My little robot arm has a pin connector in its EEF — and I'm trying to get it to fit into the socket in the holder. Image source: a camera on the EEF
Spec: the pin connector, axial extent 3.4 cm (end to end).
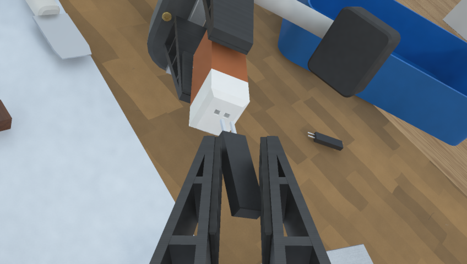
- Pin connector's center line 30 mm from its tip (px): [245, 201]

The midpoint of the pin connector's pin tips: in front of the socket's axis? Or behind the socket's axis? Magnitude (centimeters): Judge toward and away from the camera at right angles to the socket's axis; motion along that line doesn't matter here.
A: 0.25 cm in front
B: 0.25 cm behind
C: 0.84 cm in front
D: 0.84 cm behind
A

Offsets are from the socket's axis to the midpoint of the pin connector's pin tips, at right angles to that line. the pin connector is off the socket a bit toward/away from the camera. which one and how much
toward, 2.5 mm
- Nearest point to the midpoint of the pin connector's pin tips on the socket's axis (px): [222, 127]
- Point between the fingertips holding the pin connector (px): [240, 154]

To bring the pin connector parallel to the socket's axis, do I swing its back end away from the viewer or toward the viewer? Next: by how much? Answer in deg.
Toward, 5 degrees

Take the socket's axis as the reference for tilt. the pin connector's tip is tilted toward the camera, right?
yes
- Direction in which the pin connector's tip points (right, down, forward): [-0.18, -0.74, 0.65]
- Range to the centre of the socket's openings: 14.3 cm

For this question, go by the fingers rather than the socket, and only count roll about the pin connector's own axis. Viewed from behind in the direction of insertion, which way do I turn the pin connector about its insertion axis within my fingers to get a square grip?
Anticlockwise

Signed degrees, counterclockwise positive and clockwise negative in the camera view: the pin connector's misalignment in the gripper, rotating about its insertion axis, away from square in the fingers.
-29°
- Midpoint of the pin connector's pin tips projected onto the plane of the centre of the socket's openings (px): [226, 108]
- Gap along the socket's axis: 0.62 cm

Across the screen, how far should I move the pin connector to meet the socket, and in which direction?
1.5 mm to the left

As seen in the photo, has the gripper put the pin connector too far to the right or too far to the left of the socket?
It has put it too far to the right.
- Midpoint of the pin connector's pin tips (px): [226, 121]
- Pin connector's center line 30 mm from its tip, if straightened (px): [228, 197]
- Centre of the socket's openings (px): [221, 114]
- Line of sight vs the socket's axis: 41 degrees
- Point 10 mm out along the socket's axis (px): [222, 135]

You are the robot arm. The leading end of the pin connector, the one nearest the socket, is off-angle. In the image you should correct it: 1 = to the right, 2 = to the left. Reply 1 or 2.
1

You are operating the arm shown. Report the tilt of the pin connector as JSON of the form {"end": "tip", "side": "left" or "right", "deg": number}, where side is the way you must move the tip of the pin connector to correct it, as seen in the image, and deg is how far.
{"end": "tip", "side": "right", "deg": 9}
